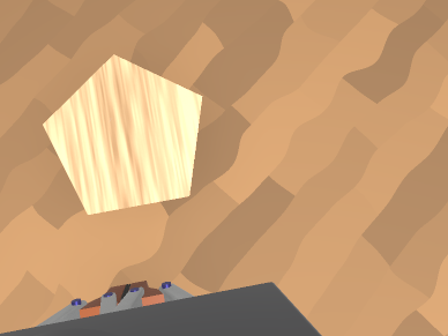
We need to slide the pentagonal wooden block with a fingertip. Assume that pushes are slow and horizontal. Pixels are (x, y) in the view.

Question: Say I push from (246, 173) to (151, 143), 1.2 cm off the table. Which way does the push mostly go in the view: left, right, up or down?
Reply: left

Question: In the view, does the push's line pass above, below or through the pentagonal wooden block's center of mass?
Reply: Through it

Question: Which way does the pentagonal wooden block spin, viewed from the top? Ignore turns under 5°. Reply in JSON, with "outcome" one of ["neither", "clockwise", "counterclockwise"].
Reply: {"outcome": "neither"}
